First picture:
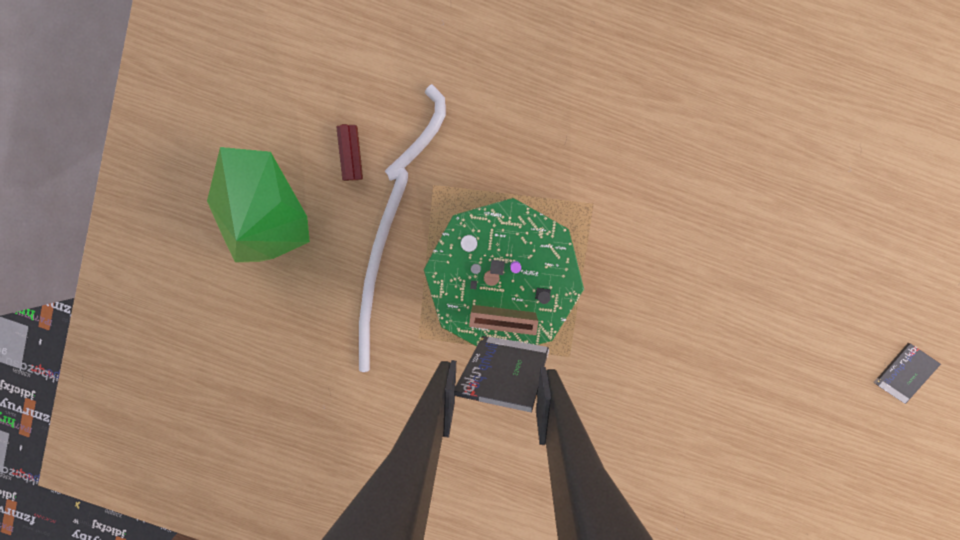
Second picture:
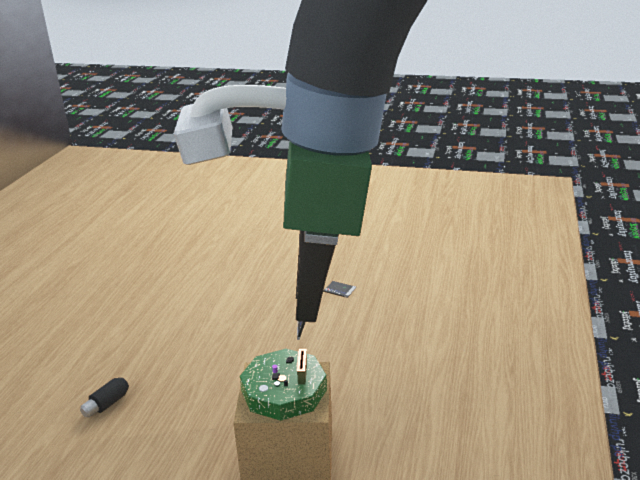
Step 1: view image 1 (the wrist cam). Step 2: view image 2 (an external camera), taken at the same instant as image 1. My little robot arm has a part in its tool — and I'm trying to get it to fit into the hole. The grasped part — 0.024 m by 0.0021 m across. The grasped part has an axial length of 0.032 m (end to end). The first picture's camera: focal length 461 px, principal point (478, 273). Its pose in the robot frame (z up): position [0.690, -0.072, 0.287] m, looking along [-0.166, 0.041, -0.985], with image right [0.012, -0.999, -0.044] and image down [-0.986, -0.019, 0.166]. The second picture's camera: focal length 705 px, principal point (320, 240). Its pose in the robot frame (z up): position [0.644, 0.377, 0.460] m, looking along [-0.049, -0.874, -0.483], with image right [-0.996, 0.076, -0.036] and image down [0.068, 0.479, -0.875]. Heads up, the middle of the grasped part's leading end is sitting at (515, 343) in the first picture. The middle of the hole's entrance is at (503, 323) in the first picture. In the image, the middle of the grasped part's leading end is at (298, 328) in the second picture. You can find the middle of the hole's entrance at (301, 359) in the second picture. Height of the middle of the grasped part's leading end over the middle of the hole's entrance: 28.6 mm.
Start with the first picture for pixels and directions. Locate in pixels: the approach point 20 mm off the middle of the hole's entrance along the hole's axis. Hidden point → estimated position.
(504, 338)
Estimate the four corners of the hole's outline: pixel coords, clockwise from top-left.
(474, 317), (533, 324), (532, 330), (474, 323)
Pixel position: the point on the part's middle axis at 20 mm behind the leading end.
(501, 377)
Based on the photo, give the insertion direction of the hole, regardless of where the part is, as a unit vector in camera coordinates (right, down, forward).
[0.04, -0.17, 0.99]
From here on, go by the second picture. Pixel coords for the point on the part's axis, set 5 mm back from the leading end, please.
(299, 324)
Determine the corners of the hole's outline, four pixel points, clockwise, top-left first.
(300, 350), (304, 350), (302, 369), (299, 369)
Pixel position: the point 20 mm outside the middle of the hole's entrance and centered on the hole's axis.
(300, 339)
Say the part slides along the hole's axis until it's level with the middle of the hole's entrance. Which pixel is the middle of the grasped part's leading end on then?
(300, 357)
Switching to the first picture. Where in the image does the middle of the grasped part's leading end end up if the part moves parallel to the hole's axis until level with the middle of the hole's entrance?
(512, 321)
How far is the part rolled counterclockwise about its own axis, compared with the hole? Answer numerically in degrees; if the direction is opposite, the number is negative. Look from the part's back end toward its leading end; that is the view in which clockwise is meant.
3.0
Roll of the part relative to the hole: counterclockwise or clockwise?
Counterclockwise
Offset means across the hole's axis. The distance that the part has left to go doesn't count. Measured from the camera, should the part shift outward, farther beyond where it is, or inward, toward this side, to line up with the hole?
Outward
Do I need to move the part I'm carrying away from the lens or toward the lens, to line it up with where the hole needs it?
I need to move it away from the lens.
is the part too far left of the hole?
no
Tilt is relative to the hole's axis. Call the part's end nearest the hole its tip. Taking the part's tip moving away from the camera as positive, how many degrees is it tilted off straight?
-13.8°
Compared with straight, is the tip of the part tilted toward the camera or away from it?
The tip is tilted 13.8° toward the camera.
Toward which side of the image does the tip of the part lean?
Right
